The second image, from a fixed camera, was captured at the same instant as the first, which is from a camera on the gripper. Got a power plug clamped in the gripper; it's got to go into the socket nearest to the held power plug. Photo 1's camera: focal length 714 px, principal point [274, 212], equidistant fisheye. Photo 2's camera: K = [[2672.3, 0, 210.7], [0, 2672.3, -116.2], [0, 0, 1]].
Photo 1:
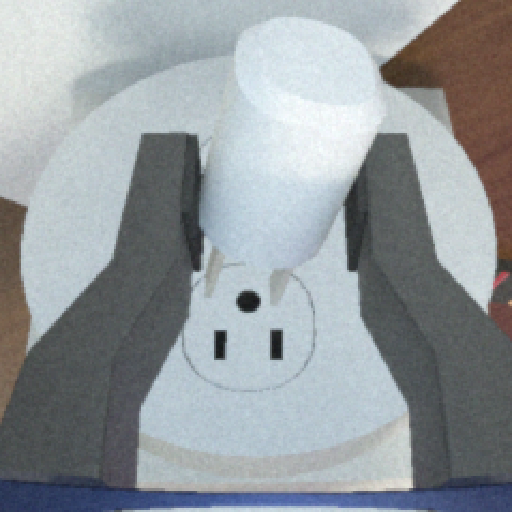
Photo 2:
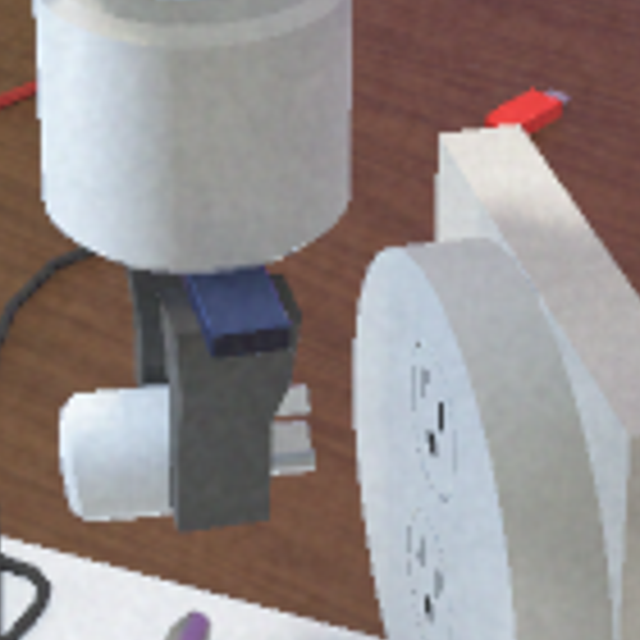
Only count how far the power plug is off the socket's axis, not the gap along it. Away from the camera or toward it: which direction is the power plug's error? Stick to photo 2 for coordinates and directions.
Toward the camera.
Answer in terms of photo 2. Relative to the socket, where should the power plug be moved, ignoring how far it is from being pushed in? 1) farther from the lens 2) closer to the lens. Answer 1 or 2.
1
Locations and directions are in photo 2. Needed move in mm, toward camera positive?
-0.8 mm
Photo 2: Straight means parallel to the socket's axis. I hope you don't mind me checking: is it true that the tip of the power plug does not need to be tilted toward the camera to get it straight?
Yes
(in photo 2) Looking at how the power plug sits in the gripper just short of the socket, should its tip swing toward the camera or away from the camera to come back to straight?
Its tip should swing 16° away from the camera.
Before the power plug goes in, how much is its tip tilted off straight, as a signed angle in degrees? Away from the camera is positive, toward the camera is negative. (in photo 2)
-16°
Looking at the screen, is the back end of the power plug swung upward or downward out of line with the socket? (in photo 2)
upward
